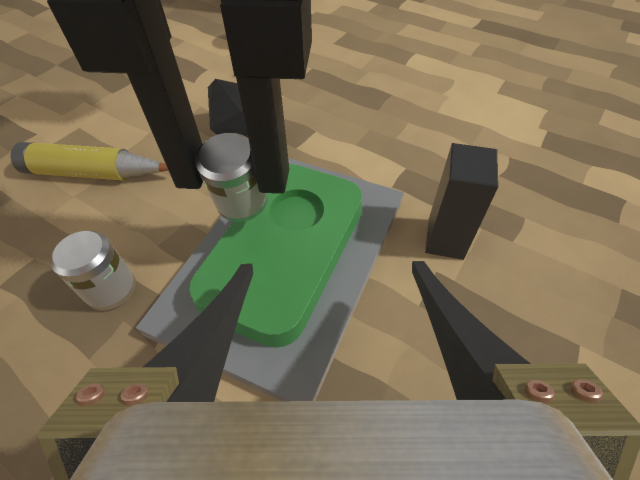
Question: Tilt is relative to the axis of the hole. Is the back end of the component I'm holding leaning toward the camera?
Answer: Yes.
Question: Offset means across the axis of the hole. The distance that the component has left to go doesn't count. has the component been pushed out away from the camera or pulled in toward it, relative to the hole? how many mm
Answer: pulled in toward the camera, 1 mm
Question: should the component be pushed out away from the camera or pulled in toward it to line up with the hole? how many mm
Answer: pushed out away from the camera, 1 mm
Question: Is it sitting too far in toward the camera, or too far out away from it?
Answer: Too far in toward the camera
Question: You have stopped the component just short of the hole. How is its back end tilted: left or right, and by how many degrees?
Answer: Left, 2.6°
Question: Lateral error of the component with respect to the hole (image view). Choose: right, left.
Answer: Left
